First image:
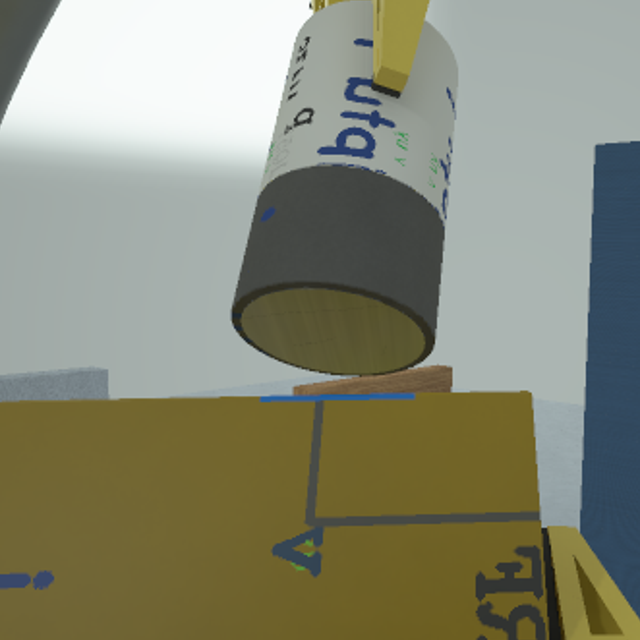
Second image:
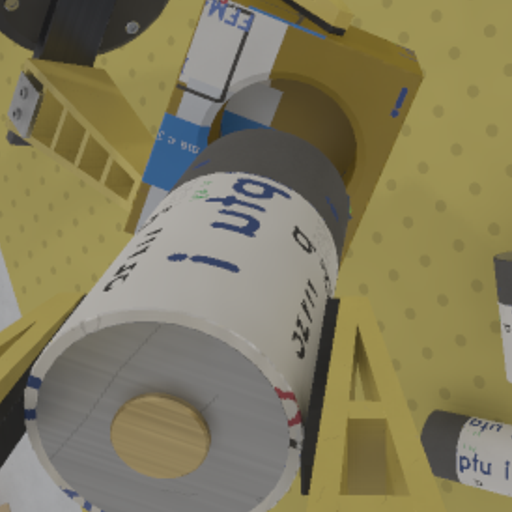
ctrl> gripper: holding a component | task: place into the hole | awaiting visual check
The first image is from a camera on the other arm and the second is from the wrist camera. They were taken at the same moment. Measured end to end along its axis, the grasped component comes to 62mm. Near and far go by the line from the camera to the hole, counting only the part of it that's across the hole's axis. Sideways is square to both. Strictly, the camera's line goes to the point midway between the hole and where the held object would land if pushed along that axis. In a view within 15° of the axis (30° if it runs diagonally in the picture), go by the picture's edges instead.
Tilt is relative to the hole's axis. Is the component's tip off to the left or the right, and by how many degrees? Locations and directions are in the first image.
The left, 4°
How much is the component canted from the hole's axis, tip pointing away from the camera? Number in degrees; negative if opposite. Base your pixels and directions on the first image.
3
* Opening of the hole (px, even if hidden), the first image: [301, 473]
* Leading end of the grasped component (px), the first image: [334, 336]
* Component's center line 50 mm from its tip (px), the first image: [370, 109]
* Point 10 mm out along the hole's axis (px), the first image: [307, 410]
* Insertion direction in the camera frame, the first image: [0.04, 0.87, -0.49]
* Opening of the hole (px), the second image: [281, 154]
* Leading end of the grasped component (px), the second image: [265, 206]
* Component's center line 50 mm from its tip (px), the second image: [190, 371]
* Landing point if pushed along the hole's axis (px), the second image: [280, 168]
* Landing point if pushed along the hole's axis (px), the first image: [324, 474]
